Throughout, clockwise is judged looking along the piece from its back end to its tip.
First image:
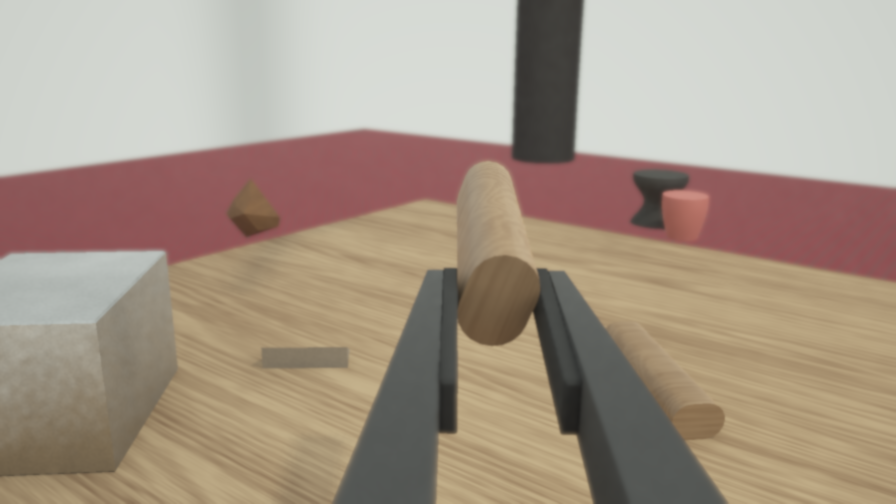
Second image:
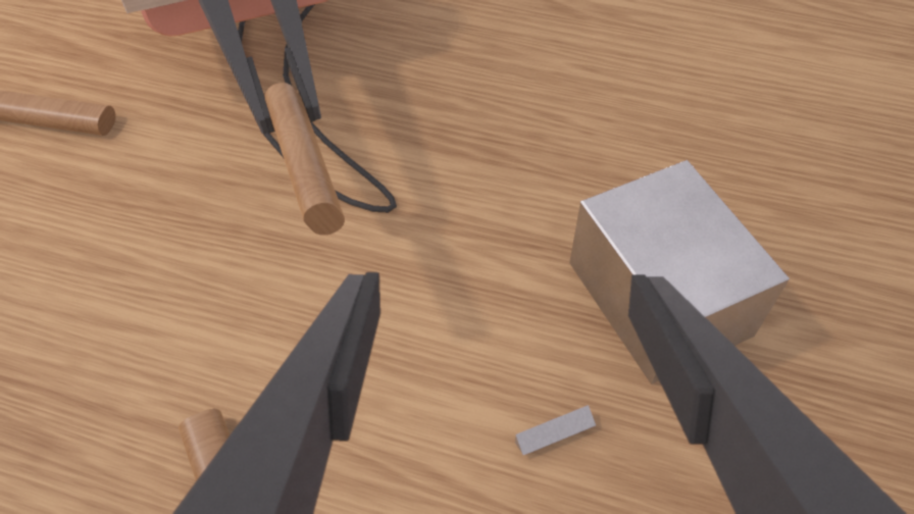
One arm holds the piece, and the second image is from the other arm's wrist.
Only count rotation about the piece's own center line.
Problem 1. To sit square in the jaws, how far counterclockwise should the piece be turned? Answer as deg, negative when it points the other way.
20

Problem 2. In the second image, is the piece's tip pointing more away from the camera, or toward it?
toward
